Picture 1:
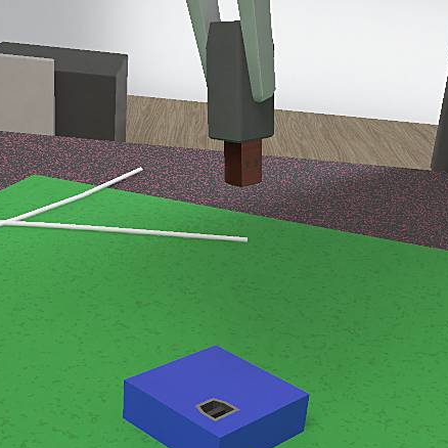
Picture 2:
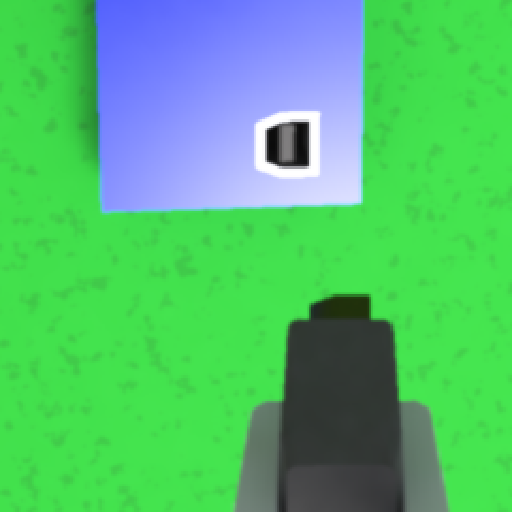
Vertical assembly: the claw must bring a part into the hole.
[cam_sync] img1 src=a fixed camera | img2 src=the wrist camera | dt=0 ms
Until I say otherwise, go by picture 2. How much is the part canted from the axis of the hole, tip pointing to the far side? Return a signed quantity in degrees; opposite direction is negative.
0
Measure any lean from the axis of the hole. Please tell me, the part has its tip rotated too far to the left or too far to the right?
Too far to the right.
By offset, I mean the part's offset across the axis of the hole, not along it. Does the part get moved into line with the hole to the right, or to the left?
left
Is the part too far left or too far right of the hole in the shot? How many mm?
Right, 1 mm
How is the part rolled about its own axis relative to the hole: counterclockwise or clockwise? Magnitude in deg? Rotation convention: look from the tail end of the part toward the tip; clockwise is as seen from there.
1 deg counterclockwise
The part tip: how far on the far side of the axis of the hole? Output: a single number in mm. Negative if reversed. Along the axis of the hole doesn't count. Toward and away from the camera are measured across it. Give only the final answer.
-1
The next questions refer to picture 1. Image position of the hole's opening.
(215, 408)
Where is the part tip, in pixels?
(241, 183)
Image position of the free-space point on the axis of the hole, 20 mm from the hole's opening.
(221, 350)
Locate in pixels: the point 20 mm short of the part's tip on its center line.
(240, 105)
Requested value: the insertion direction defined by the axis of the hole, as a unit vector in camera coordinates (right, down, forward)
[-0.10, 0.88, 0.47]
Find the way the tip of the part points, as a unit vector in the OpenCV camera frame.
[0.00, 0.91, 0.42]
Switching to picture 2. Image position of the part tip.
(340, 323)
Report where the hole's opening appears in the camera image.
(287, 144)
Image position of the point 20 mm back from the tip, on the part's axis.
(340, 411)
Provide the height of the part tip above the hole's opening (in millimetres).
70
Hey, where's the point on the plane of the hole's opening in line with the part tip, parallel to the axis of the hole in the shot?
(289, 136)
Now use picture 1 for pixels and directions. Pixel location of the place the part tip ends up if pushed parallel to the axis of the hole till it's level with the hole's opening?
(219, 407)
